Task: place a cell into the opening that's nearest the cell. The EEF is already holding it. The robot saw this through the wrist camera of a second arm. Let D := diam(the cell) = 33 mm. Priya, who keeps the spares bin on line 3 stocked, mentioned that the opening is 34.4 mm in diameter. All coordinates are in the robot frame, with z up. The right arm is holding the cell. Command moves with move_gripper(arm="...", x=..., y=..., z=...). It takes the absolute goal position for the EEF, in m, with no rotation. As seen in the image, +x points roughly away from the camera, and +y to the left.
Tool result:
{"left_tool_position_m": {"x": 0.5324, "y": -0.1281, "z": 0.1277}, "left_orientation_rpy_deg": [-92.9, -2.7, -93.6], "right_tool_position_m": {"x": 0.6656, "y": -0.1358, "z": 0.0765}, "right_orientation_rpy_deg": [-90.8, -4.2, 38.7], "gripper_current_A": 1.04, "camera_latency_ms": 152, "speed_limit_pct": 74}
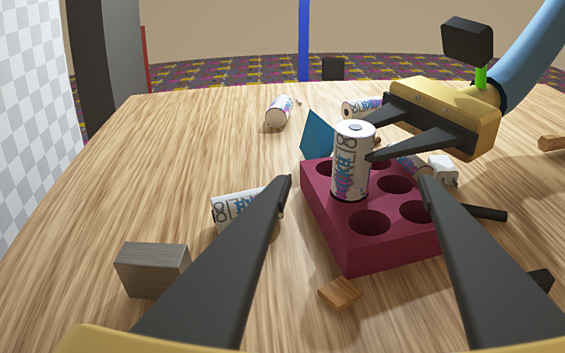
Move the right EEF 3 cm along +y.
move_gripper(arm="right", x=0.6656, y=-0.1058, z=0.0765)
